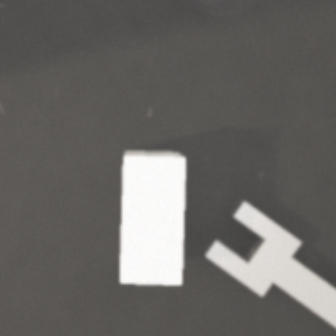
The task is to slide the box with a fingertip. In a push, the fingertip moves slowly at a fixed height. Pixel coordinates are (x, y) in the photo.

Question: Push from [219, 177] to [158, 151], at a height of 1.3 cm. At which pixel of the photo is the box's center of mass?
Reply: [151, 212]

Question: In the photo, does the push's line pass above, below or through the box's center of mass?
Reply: Above it

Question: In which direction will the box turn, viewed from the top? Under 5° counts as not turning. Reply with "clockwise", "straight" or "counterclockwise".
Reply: counterclockwise
